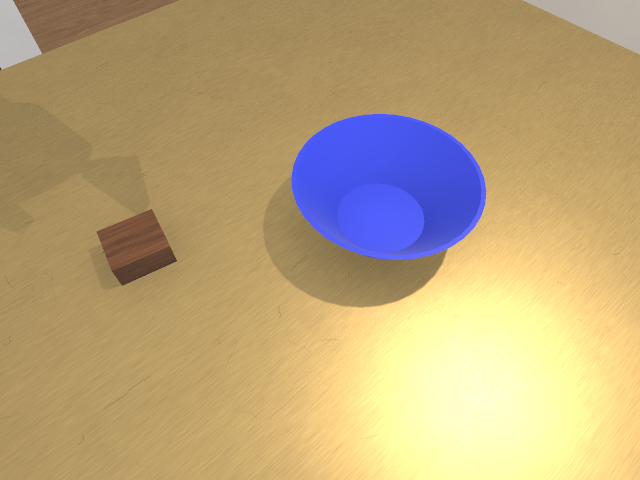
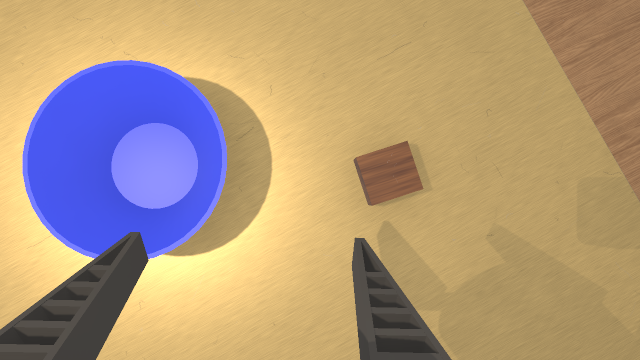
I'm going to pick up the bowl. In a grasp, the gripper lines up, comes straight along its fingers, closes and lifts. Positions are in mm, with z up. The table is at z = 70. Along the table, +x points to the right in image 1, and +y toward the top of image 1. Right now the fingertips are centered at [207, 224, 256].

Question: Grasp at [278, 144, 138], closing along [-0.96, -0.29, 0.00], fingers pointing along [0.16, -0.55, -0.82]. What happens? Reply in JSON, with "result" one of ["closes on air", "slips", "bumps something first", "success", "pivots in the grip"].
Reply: {"result": "closes on air"}
